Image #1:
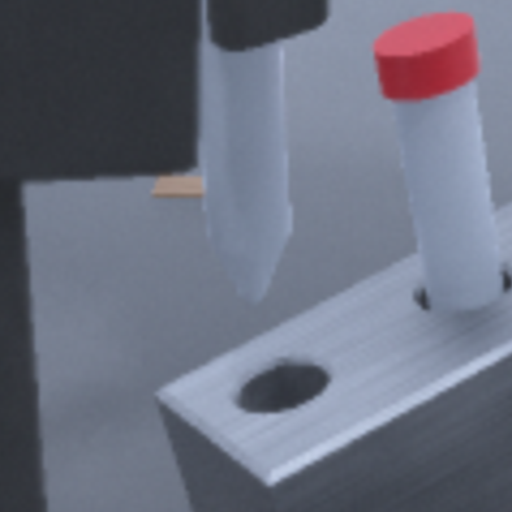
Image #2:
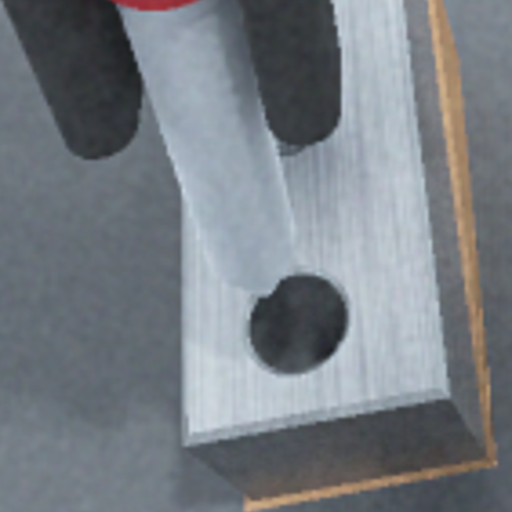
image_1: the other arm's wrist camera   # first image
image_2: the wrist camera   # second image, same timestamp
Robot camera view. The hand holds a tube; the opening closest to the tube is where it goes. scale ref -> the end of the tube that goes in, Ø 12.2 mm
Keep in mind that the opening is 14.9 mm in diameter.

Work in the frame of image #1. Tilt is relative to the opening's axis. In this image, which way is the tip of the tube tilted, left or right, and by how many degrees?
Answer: Left, 9.8 degrees
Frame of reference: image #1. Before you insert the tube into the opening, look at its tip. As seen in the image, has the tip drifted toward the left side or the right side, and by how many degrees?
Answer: The left side, 9.8 degrees
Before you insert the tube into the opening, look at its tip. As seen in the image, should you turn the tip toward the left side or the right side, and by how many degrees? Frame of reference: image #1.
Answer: The right side, 9.8 degrees
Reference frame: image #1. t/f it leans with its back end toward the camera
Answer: true
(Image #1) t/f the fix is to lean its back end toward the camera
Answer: false
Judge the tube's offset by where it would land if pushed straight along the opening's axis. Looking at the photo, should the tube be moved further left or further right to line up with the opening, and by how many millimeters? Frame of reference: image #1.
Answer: Further right, 0.8 mm
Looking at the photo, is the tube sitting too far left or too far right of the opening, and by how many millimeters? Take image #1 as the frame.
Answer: Too far left, 0.8 mm
